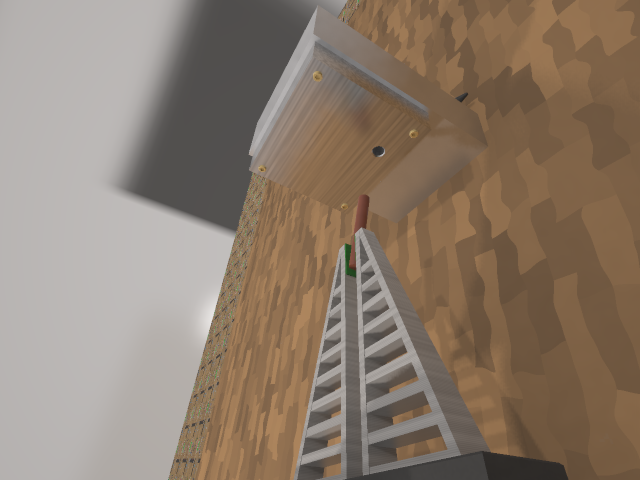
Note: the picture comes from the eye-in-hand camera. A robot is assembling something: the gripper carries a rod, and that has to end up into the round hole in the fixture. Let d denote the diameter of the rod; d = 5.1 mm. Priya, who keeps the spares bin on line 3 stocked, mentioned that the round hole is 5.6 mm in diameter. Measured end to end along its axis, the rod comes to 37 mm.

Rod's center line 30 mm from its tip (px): (356, 253)
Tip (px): (364, 198)
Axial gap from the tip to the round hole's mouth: 26 mm

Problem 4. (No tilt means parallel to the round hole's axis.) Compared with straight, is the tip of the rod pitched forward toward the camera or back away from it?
The tip is pitched forward toward the camera.

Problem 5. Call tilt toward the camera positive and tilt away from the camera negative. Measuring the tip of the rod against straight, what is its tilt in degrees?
+4°
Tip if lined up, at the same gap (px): (380, 190)

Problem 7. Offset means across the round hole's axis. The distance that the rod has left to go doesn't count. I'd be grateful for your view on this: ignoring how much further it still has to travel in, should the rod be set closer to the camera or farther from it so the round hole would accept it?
closer
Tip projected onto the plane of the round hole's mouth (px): (363, 160)

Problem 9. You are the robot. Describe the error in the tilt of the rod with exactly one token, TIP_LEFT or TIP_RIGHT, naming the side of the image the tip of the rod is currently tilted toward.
TIP_RIGHT

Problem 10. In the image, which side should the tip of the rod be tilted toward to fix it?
Left
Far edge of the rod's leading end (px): (364, 201)
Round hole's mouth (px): (378, 151)
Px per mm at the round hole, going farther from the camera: 1.7
